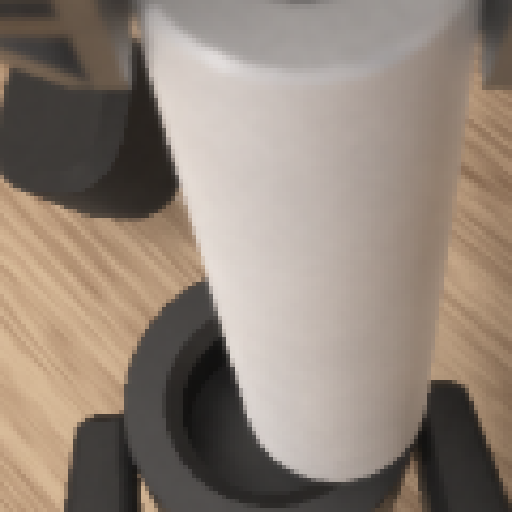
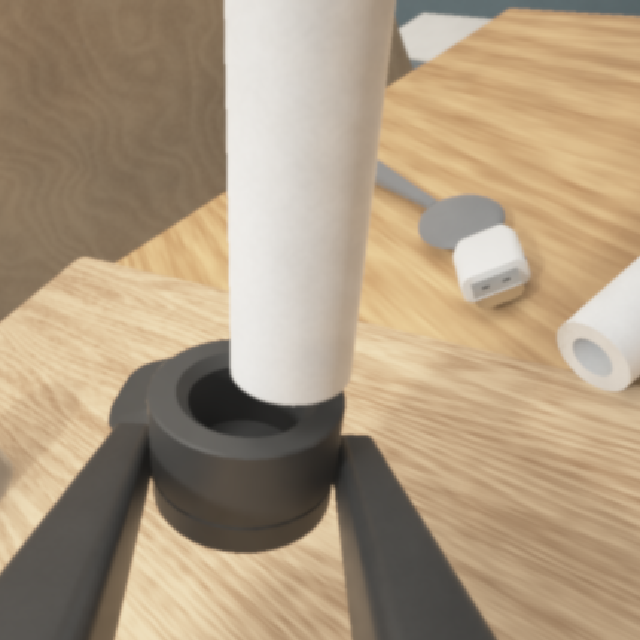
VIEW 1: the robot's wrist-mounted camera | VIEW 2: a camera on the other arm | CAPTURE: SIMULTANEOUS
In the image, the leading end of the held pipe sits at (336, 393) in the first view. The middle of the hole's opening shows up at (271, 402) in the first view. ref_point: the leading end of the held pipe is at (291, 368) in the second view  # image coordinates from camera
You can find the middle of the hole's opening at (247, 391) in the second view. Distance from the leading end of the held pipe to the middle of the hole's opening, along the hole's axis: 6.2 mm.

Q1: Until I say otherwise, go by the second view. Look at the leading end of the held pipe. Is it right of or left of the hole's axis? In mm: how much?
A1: Right, 7.3 mm

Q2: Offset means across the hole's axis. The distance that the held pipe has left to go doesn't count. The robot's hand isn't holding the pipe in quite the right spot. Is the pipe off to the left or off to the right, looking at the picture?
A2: It's off to the right.

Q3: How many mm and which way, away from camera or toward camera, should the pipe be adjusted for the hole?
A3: 0.9 mm away from the camera.

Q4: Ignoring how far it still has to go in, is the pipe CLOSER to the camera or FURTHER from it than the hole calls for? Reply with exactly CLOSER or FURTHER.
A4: CLOSER

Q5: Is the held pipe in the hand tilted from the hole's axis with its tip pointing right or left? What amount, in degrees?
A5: Right, 2 deg

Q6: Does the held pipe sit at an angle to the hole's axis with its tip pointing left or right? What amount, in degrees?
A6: Right, 2 deg

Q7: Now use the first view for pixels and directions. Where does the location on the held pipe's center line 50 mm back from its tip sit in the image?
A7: (326, 255)

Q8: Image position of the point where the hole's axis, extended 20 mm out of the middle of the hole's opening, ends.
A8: (269, 359)

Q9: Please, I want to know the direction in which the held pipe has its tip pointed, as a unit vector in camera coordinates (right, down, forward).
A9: [0.04, 0.48, 0.88]

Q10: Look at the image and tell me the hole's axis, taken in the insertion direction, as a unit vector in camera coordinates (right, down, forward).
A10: [0.00, 0.48, 0.88]

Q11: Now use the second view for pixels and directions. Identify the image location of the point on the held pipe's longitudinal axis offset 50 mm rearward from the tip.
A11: (308, 33)

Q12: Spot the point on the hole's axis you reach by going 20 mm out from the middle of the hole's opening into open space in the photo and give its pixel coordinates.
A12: (252, 289)

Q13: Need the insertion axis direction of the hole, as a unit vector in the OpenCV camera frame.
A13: [-0.08, 0.75, 0.65]

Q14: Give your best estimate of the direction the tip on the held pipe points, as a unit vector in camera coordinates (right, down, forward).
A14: [-0.04, 0.76, 0.65]

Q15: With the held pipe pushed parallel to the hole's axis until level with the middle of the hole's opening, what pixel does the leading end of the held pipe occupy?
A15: (288, 397)

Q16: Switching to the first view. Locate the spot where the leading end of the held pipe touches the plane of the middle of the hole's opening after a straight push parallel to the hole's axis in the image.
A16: (334, 405)
